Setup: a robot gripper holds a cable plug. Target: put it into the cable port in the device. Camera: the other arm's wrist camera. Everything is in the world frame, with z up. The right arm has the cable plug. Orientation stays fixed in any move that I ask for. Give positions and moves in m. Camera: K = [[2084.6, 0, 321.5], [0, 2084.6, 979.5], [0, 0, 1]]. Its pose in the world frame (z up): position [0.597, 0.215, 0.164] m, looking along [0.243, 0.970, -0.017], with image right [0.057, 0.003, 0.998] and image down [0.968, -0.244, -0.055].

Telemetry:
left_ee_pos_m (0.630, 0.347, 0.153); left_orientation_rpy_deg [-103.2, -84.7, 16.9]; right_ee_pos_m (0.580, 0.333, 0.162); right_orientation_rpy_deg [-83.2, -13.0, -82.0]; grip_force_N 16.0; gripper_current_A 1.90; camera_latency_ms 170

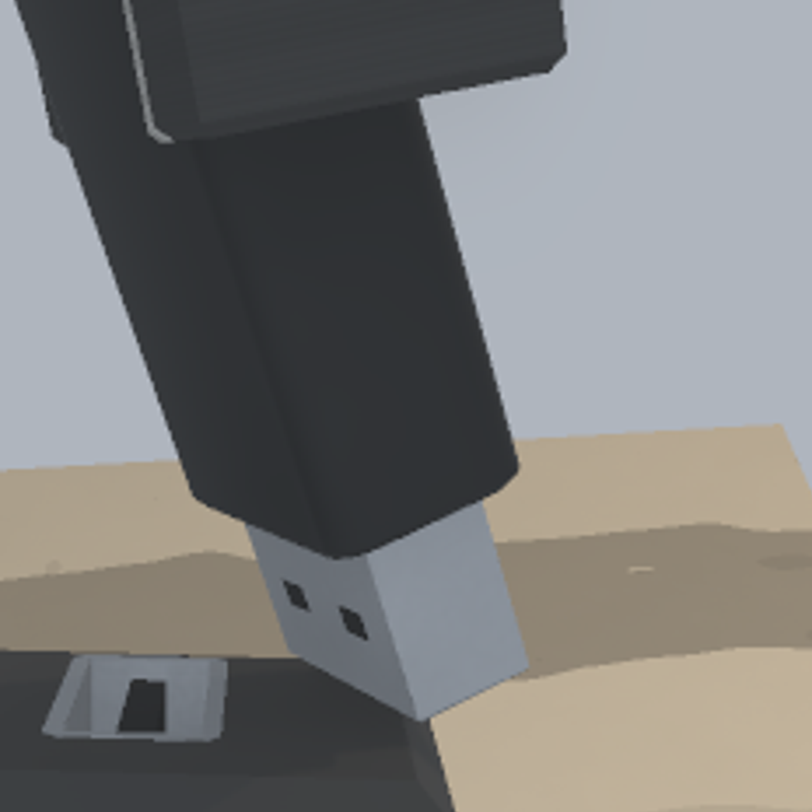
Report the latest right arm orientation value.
[-83.2, -13.0, -82.0]
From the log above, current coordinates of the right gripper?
(0.580, 0.333, 0.162)
